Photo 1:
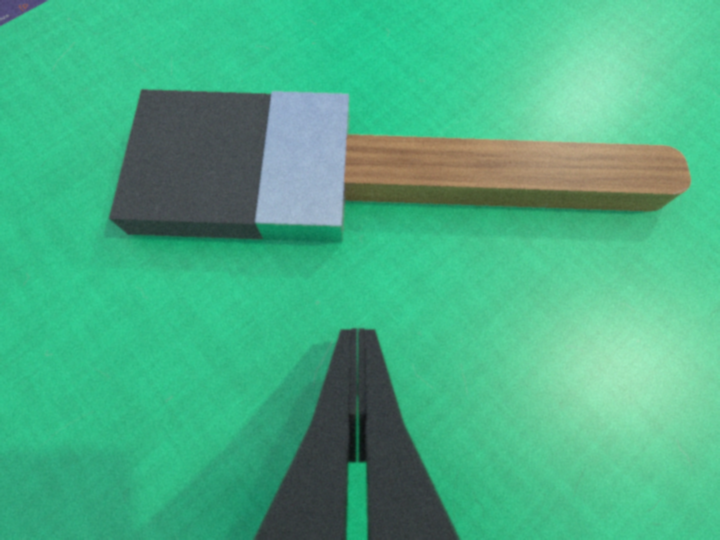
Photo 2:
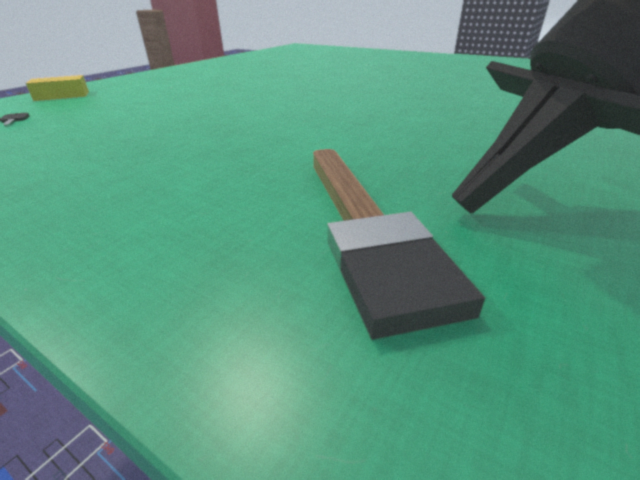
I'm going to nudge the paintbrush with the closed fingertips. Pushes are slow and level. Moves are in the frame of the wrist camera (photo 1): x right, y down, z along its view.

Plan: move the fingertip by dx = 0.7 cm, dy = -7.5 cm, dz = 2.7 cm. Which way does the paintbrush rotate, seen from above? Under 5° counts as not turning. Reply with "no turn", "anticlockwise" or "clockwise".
anticlockwise

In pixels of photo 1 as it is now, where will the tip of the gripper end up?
(377, 116)

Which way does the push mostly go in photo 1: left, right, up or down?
up

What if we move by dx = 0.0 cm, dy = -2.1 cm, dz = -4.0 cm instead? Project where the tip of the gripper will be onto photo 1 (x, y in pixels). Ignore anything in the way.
(356, 277)
